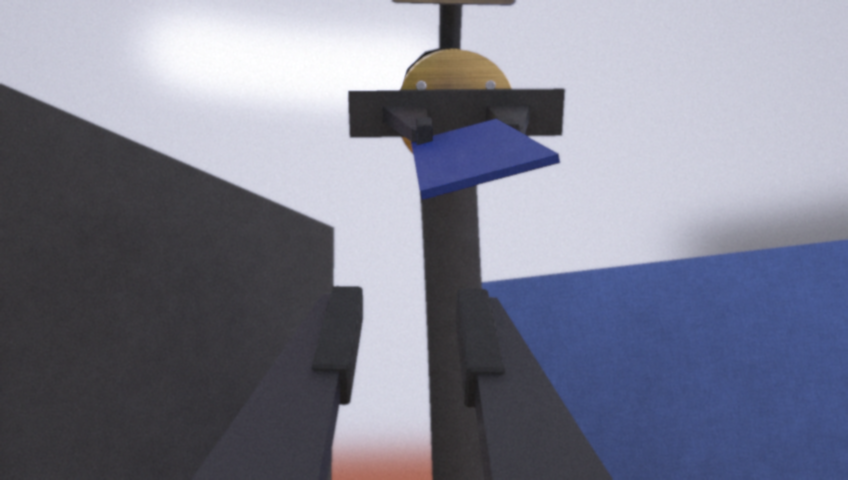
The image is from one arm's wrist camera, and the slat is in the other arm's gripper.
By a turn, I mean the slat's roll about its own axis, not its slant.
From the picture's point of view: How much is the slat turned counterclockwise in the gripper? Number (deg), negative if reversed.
+14
